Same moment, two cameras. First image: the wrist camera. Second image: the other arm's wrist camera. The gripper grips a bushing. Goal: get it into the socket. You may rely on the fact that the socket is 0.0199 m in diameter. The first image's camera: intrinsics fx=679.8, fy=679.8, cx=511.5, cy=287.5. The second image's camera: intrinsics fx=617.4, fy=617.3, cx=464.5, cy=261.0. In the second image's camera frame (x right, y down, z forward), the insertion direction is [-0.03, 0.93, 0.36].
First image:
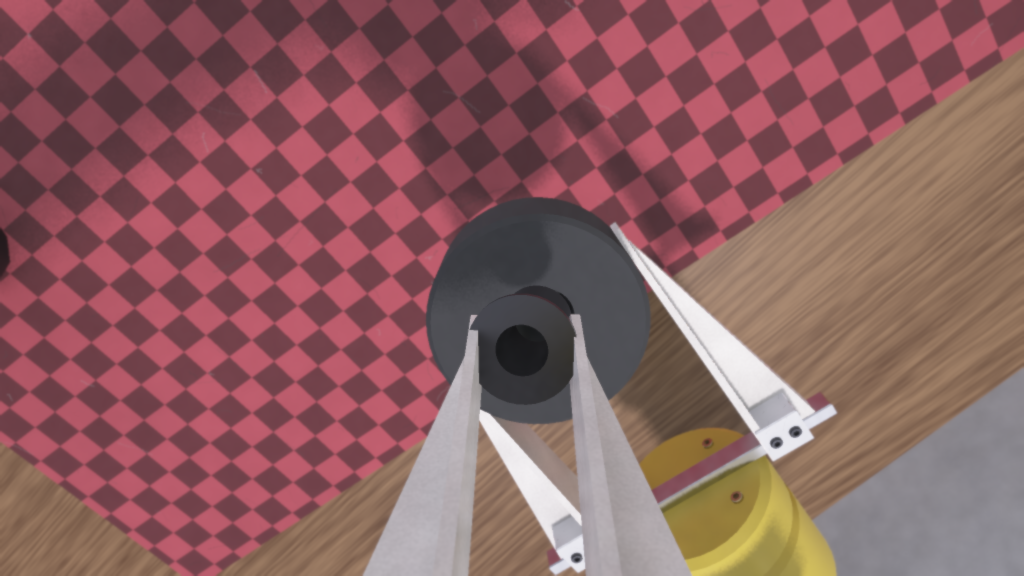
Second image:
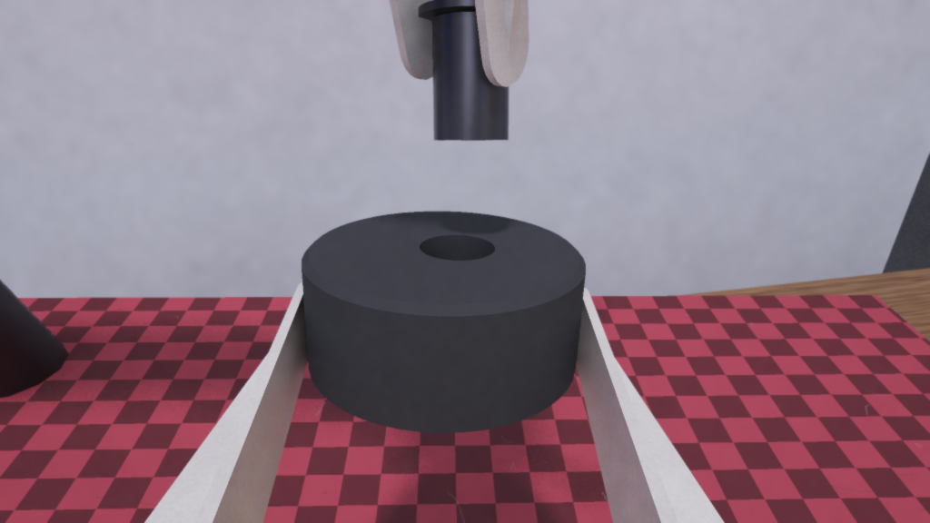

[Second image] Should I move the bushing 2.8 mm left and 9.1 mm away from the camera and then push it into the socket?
Not yet. That move goes the wrong way. Swing the bushing's back end 10° towards the camera, pivoting on its tip. Move the bushing 2.8 mm left and 9.1 mm towards the camera. Then slide it straight in.

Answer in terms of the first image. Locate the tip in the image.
(536, 319)

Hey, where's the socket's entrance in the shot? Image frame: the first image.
(543, 317)

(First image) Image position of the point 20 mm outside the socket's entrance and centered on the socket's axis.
(545, 341)

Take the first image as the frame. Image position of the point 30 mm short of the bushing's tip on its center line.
(523, 348)

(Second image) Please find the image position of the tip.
(471, 140)

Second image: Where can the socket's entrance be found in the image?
(457, 247)

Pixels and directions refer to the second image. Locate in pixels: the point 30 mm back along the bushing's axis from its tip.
(470, 18)

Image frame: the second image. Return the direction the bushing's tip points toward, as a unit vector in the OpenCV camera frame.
[0.00, 0.98, 0.18]

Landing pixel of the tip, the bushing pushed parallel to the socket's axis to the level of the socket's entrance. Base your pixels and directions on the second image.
(468, 236)

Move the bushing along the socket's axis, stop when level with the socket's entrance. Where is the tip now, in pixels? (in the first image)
(535, 290)
